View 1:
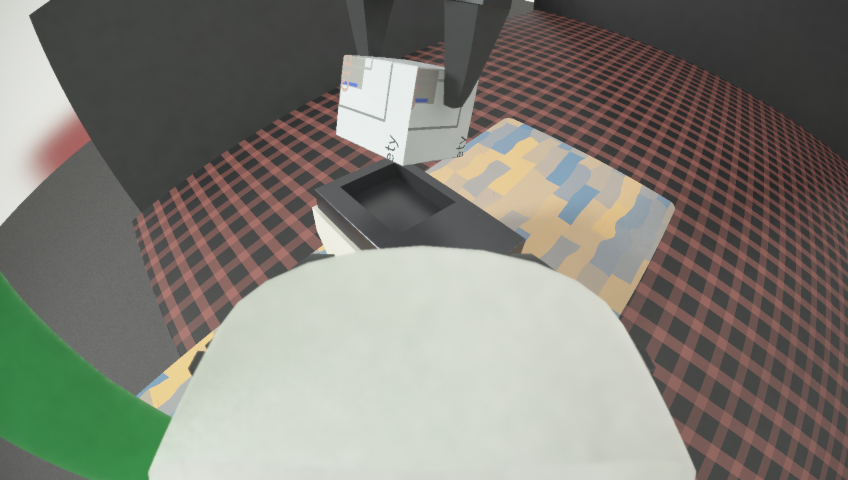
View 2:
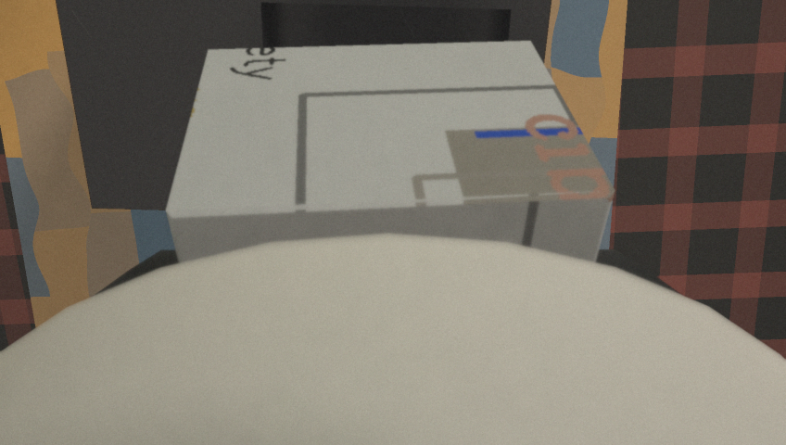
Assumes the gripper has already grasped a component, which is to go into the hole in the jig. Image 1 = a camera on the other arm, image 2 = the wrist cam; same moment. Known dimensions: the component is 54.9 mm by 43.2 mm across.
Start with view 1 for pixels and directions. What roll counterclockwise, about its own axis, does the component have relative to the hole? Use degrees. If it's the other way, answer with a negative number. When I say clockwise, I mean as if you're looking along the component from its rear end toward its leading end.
1
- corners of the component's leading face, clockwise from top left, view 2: [213, 51], [525, 42], [498, 227], [244, 239]
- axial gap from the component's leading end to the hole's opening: 33.7 mm
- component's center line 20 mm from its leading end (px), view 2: [380, 215]
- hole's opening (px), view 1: [396, 193]
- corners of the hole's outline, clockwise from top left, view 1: [339, 186], [395, 161], [455, 202], [397, 235]
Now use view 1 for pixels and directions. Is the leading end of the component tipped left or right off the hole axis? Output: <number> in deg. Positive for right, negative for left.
-7
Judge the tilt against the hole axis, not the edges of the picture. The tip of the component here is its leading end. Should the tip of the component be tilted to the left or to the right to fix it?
The tip should be tilted to the right.
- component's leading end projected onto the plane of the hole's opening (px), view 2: [377, 102]
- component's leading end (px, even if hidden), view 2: [372, 149]
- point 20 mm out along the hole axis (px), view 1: [396, 165]
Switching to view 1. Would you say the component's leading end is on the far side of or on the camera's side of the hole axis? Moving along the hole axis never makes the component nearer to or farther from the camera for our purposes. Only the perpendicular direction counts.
camera's side
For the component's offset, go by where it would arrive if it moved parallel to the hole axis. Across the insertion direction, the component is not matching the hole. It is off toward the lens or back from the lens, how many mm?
Toward the lens, 1.1 mm.
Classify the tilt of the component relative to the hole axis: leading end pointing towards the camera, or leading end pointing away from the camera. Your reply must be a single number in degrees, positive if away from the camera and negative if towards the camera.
-14
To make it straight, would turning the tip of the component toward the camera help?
No
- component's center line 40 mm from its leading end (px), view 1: [409, 70]
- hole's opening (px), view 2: [384, 102]
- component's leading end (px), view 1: [398, 145]
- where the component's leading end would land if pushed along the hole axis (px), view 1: [397, 195]
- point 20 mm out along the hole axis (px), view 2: [382, 128]
